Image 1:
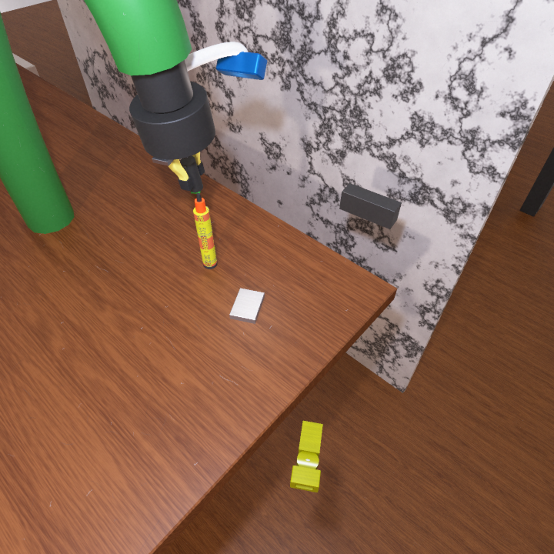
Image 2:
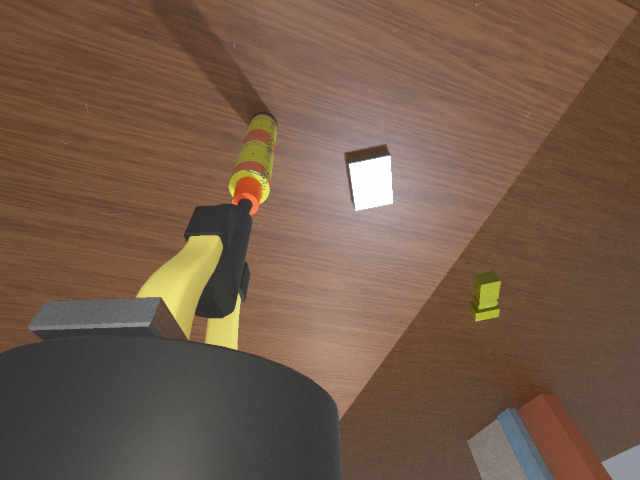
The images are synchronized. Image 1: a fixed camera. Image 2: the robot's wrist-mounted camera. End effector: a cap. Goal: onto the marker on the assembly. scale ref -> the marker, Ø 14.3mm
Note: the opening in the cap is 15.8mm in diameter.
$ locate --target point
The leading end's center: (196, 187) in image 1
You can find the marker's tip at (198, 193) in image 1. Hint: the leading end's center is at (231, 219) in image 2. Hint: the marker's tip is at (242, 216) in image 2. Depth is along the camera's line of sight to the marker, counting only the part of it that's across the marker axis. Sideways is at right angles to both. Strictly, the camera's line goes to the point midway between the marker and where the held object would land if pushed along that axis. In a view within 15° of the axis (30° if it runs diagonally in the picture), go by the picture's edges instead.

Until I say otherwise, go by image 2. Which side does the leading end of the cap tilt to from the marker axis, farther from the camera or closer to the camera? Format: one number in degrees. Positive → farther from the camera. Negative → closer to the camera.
-7
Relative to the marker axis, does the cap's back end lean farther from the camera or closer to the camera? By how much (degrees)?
7° farther
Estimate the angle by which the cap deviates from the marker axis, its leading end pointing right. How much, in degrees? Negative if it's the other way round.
0
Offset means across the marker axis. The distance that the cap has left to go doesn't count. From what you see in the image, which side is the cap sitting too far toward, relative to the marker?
The left
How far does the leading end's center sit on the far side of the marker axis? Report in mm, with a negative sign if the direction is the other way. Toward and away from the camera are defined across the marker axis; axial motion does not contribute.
-1.3
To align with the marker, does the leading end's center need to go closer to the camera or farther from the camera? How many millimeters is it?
1.3 mm farther
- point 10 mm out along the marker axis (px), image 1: (197, 187)
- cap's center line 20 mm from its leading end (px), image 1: (192, 175)
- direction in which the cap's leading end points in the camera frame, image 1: [0.09, 0.60, 0.79]
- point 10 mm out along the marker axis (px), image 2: (239, 229)
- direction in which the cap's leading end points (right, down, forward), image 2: [-0.02, -0.69, 0.72]
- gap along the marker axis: 6.6 mm
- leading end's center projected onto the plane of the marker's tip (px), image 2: (233, 211)
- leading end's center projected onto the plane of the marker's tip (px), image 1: (197, 191)
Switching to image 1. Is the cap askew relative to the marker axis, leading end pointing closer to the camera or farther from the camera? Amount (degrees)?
3° farther
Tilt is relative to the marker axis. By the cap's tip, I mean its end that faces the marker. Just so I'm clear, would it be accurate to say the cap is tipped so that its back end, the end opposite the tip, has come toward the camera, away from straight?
Yes
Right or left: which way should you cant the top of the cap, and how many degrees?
Right, 6 degrees
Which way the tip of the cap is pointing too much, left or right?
It points too much to the right.
